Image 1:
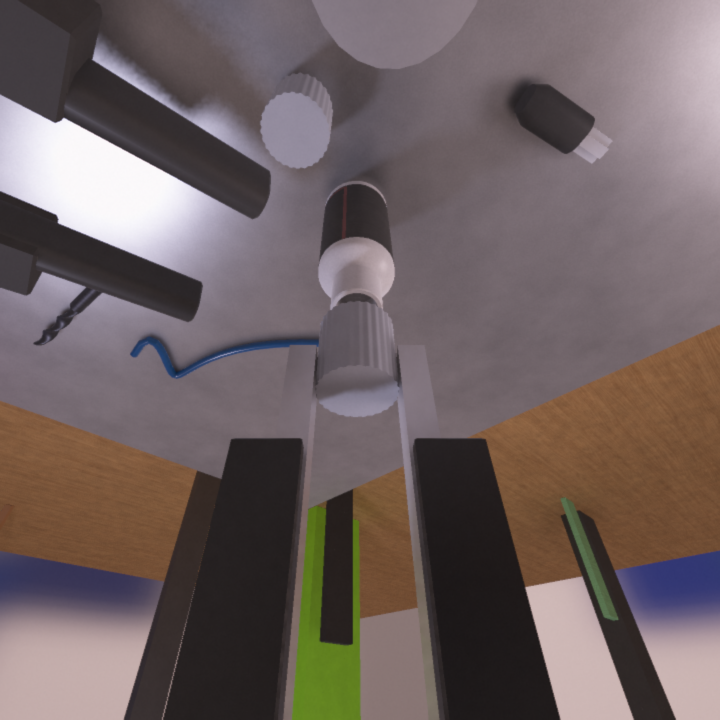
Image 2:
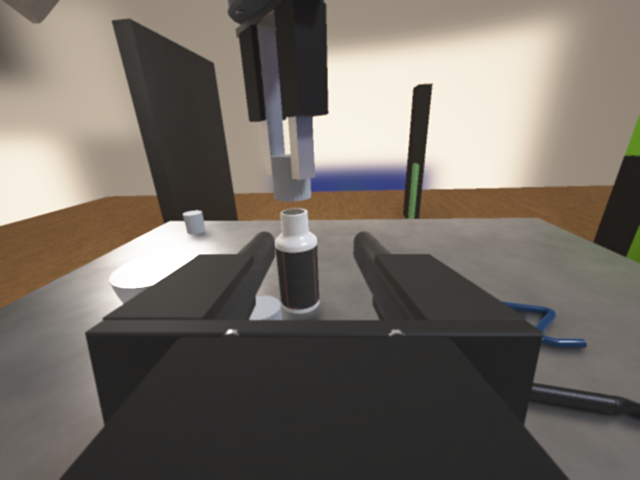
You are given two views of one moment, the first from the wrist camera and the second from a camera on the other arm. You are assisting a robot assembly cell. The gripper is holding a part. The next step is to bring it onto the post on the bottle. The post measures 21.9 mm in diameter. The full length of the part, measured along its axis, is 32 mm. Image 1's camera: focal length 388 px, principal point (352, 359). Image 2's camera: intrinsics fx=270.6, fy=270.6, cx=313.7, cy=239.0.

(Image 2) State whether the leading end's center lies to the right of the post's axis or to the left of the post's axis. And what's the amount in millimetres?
0 mm
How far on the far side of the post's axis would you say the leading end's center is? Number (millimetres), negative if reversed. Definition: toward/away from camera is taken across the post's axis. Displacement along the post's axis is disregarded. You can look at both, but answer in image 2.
0
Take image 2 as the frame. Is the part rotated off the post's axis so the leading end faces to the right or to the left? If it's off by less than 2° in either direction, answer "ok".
ok
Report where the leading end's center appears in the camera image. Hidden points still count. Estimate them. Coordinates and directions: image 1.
(356, 329)
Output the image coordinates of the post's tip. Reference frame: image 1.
(356, 310)
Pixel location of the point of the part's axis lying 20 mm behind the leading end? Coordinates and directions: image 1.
(356, 367)
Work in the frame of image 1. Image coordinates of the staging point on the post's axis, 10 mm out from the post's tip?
(356, 326)
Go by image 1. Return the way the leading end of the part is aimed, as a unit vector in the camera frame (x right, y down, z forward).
[0.00, -0.73, 0.68]
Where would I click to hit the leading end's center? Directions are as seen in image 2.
(292, 197)
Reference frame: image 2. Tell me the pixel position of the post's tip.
(293, 211)
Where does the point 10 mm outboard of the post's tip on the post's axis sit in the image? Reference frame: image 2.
(292, 199)
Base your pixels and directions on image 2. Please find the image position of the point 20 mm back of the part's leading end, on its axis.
(290, 171)
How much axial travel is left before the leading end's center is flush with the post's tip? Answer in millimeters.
12 mm
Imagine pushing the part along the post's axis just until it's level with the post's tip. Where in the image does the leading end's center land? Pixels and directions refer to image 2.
(293, 211)
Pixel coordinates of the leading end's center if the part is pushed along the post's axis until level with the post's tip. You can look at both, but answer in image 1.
(356, 310)
